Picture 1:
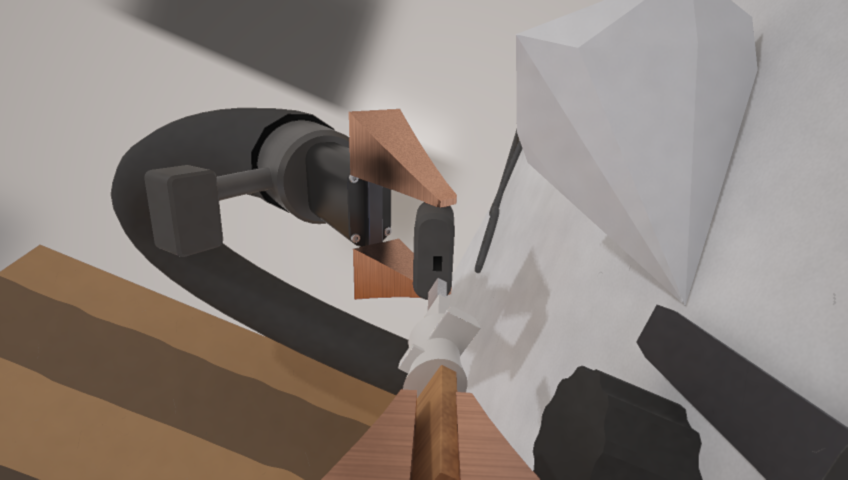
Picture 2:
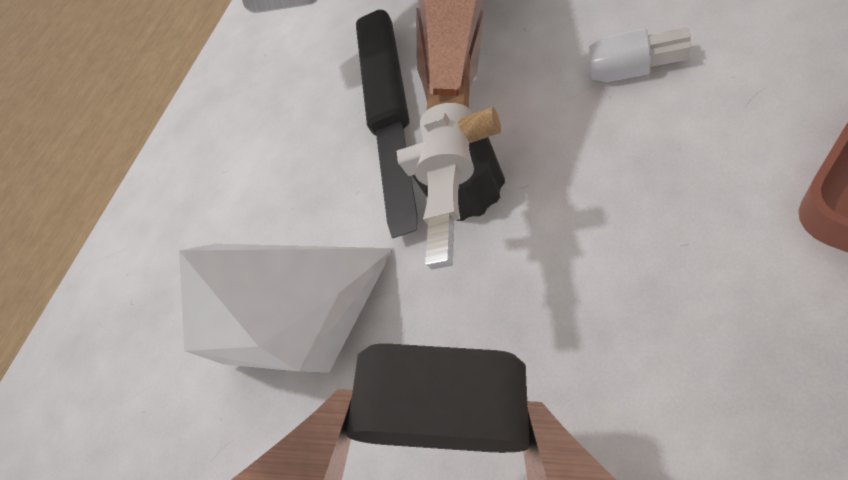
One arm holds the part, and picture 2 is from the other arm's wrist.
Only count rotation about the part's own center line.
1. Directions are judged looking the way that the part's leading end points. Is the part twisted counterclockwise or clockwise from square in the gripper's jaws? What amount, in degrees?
Clockwise, 27.9°
